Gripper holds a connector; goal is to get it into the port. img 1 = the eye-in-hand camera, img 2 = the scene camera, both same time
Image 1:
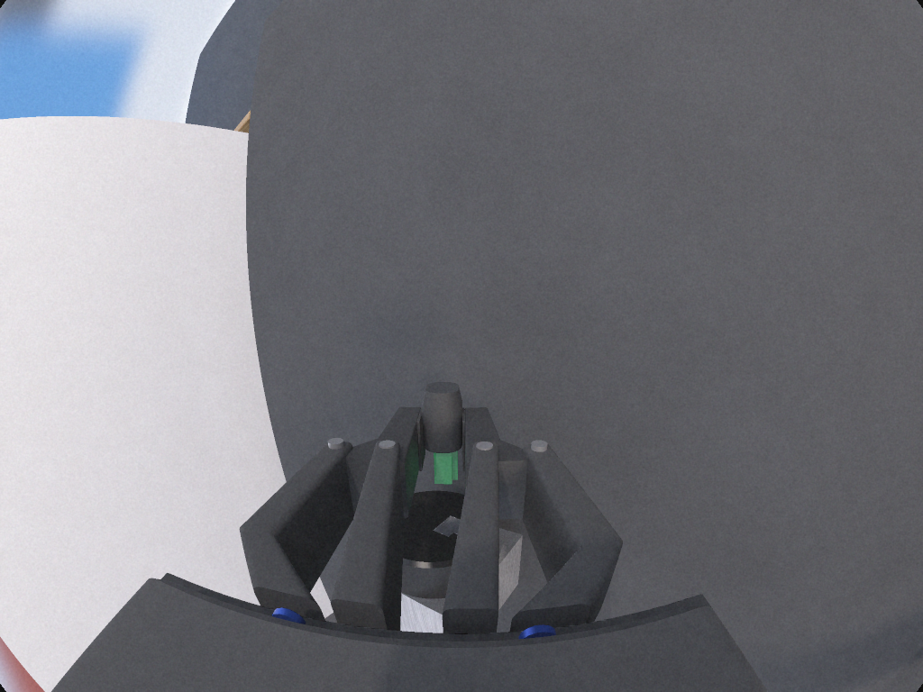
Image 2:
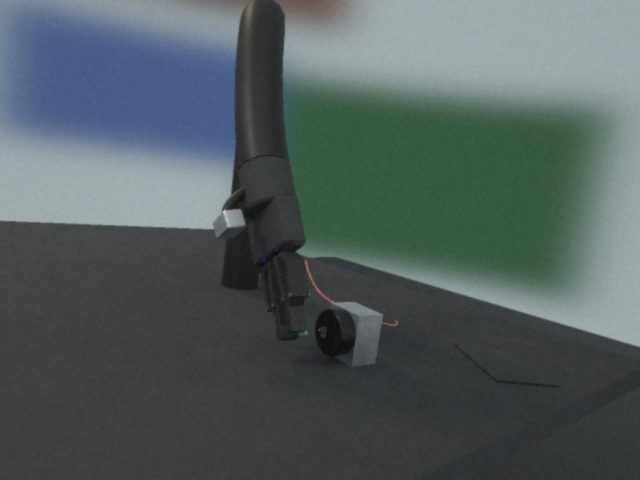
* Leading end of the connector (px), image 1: [443, 476]
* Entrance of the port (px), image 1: [449, 525]
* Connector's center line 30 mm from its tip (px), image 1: [442, 407]
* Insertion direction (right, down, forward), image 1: [0.02, 0.99, 0.16]
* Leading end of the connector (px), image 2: [305, 331]
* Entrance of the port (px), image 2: [323, 331]
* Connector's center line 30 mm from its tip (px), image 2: [284, 332]
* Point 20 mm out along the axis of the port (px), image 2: [310, 332]
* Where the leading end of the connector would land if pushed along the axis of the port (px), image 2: [323, 330]
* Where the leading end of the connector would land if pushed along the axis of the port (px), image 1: [446, 528]

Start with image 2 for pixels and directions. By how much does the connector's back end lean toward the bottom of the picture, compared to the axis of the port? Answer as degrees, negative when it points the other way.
0

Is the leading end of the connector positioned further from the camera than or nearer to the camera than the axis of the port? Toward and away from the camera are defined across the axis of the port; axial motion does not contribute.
Nearer

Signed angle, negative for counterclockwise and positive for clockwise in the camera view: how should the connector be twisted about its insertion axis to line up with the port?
33°
